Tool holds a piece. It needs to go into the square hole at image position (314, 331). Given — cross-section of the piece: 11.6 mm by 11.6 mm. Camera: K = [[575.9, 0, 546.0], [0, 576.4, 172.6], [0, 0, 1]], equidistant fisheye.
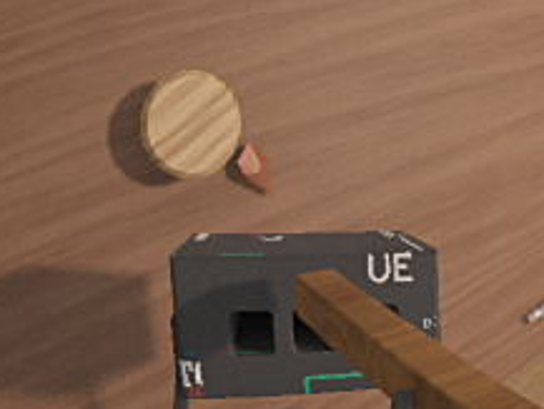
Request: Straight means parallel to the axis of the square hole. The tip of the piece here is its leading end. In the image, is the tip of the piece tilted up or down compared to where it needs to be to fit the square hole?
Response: up
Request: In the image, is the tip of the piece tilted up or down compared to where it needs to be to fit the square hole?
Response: up
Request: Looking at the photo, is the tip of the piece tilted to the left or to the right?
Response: To the left.
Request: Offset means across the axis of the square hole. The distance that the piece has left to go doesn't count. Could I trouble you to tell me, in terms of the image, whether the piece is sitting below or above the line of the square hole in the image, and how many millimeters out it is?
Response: Above, 15 mm
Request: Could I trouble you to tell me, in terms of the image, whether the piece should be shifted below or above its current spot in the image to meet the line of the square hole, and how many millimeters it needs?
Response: Below, 15 mm
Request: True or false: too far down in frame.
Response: False
